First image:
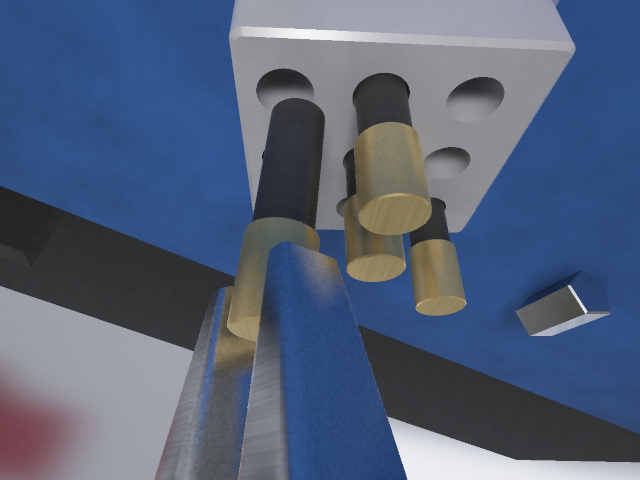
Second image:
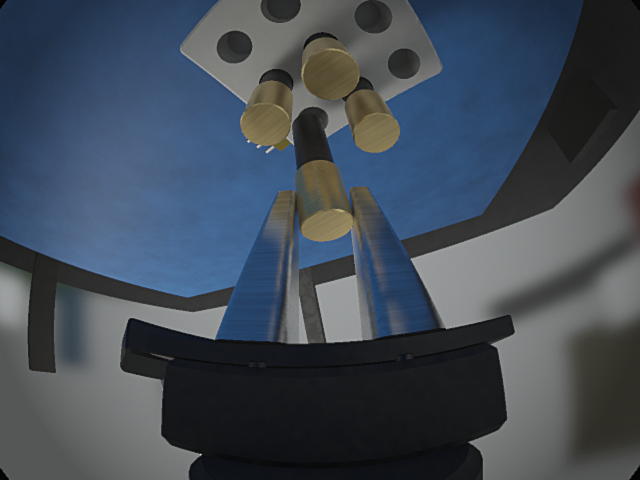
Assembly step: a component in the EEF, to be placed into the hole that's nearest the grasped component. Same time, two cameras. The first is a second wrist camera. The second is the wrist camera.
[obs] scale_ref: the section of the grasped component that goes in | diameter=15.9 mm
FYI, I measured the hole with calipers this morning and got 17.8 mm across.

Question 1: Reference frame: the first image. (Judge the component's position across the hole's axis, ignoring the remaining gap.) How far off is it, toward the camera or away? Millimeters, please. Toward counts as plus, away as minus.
+0.9 mm

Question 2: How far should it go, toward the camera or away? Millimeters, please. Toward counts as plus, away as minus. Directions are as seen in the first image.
-0.9 mm

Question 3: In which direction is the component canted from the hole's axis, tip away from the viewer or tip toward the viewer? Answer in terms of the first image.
Toward

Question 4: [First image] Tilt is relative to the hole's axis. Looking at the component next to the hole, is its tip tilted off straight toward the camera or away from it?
Its tip is tilted off toward the camera.
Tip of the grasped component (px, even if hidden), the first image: (298, 114)
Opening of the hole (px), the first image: (285, 93)
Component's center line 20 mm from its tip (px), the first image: (291, 168)
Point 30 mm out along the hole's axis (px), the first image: (281, 168)
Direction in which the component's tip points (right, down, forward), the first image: [0.08, -0.87, 0.48]
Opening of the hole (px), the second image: (312, 120)
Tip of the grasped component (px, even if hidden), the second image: (307, 124)
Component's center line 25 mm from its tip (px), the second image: (312, 152)
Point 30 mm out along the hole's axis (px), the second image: (314, 150)
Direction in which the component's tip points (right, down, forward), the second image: [-0.14, -0.84, 0.53]
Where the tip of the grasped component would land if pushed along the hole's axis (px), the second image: (306, 116)
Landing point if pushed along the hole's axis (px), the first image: (299, 91)

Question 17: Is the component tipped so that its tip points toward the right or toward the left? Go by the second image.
Its tip points toward the left.
